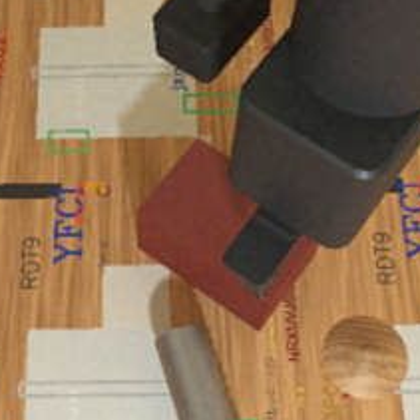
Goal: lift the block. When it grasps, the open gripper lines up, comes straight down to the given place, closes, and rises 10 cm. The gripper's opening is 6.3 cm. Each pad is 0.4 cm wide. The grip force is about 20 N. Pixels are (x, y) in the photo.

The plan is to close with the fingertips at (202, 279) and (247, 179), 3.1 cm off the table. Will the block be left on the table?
No
